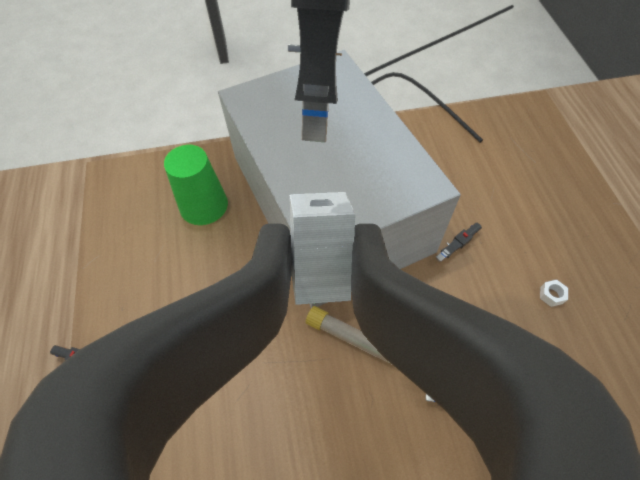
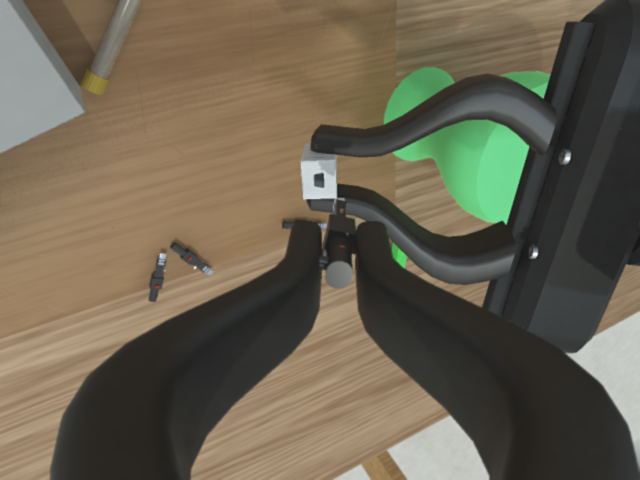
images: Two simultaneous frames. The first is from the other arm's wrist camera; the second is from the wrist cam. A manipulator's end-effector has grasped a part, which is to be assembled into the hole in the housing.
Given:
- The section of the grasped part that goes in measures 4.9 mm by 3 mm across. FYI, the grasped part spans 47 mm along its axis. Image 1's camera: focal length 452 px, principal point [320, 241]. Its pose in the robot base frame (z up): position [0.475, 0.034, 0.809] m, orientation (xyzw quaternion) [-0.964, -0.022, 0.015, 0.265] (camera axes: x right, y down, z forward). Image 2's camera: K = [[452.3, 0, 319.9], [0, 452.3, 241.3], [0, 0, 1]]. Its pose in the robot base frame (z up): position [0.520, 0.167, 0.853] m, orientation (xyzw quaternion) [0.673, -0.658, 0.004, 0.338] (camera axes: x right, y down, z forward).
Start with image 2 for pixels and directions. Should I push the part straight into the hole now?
No. Tilt the part's rear end 3° further from the camera, pivoting on its tip. Turn it 15° anticlockwise, as seen from its rear end. Move the part 6.8 mm to the left and 1.7 mm nearer to the camera. Then push it straight in.
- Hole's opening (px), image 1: [321, 202]
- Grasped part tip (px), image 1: [314, 139]
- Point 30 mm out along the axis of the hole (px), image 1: [322, 62]
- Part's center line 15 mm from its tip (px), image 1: [318, 57]
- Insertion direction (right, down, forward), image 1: [-0.01, 0.87, 0.50]
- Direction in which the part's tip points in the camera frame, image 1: [-0.05, 0.86, 0.50]
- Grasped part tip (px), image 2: [338, 204]
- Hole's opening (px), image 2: [319, 180]
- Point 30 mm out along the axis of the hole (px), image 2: [314, 214]
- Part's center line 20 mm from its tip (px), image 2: [338, 228]
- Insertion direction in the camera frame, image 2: [0.04, -0.44, 0.90]
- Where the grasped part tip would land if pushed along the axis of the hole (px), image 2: [338, 186]
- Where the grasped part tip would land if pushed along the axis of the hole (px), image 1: [314, 216]
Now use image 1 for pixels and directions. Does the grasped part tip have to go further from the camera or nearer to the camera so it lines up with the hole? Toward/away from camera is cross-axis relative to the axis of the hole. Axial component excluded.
Further
